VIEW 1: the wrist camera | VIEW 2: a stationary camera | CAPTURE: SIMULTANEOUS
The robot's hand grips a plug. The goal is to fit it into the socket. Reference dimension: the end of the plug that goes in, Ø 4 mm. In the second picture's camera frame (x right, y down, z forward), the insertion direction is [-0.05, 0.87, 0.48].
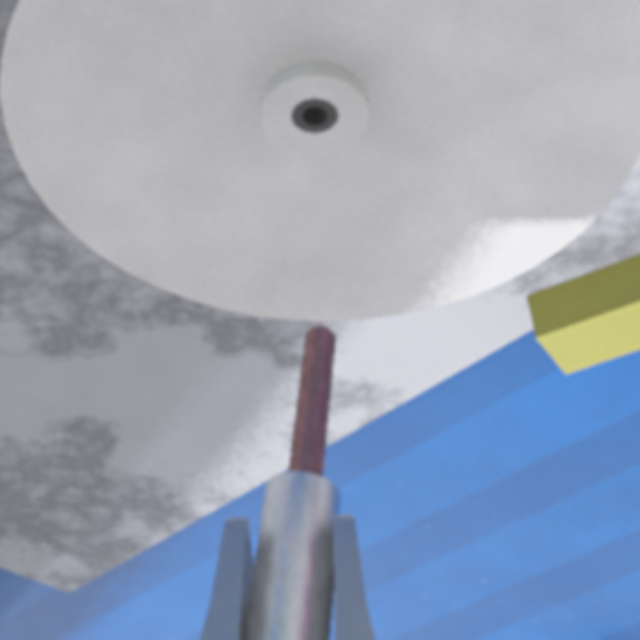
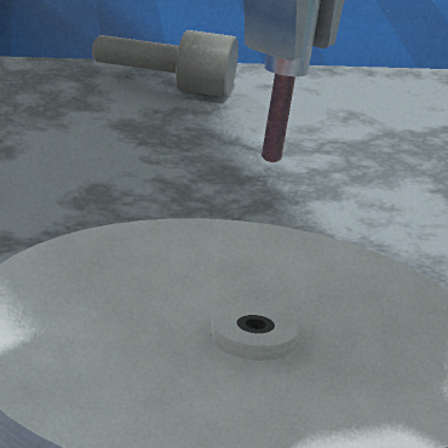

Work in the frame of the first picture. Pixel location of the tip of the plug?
(321, 332)
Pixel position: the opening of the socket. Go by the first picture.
(314, 115)
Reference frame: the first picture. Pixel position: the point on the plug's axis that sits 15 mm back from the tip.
(306, 461)
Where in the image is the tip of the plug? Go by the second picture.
(271, 159)
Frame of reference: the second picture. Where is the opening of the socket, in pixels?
(255, 324)
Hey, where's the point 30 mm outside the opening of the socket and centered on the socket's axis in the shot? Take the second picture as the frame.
(269, 191)
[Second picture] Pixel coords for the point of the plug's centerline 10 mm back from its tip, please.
(279, 110)
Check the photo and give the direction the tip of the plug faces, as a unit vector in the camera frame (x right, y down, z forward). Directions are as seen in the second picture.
[-0.12, 0.91, 0.40]
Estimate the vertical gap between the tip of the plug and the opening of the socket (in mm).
37.1 mm
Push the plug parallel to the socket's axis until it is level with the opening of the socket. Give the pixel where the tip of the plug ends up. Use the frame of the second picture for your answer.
(254, 326)
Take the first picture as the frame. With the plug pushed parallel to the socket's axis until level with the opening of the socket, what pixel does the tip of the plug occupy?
(320, 114)
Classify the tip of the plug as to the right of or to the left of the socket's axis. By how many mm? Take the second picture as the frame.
left, 0.3 mm
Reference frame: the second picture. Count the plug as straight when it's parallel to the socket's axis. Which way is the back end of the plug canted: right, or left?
It's canted right.
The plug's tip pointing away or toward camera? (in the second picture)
toward
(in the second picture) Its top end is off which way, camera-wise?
Away from the camera.
